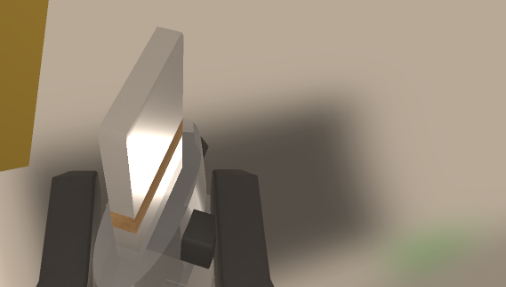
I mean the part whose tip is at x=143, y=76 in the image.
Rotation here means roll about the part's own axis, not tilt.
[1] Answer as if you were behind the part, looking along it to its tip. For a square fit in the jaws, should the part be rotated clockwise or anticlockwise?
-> clockwise

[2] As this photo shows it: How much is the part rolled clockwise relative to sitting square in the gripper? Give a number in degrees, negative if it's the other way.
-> +21
